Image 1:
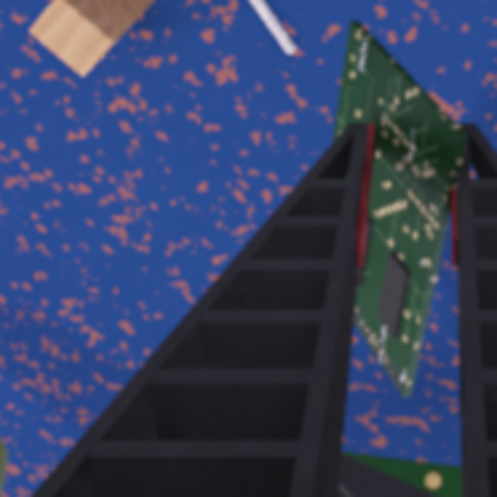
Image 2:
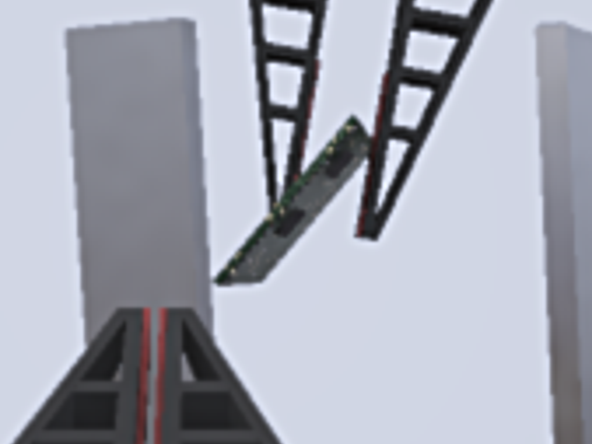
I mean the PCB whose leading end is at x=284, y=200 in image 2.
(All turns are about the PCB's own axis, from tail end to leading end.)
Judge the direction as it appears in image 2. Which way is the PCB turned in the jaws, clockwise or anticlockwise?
Clockwise
